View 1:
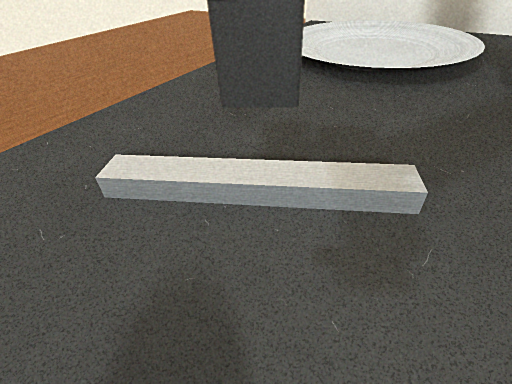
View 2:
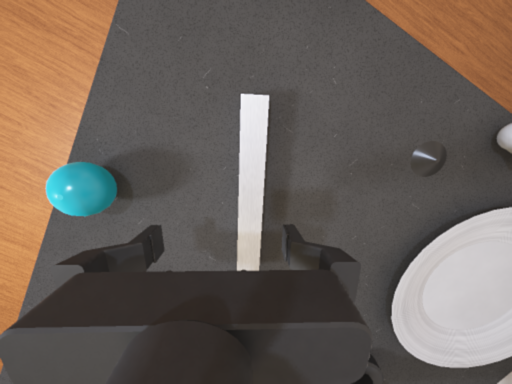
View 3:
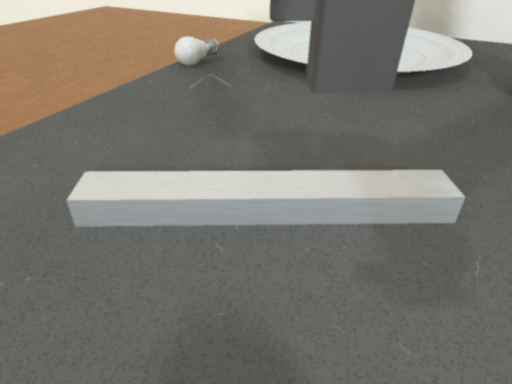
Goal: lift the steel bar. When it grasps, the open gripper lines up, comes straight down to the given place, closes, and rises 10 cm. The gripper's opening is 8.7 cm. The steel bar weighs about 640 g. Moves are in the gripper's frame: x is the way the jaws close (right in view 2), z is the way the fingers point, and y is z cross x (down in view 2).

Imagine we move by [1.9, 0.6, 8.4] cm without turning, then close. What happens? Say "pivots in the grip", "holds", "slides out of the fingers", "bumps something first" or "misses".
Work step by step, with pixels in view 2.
Open fingertips: [211, 206] and [287, 205]
Their height above the table: 0.6 cm
Way in: clear.
The fingers overlap it by 1.0 cm from their tips.
Width at the pads: 2.6 cm
Once gripped, the pads press on it head-on.
Weight: about 640 g
Center of mass: [251, 191], 1.8 cm horizontally from the middle of where it's gripped
The pads can hold that.
Answer: holds

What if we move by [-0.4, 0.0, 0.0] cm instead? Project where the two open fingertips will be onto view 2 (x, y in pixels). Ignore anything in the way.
[157, 238] and [276, 237]

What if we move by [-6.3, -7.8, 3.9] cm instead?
[92, 127] and [202, 128]

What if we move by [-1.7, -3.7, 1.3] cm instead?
[141, 184] and [259, 184]

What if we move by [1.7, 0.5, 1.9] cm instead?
[193, 232] and [298, 231]
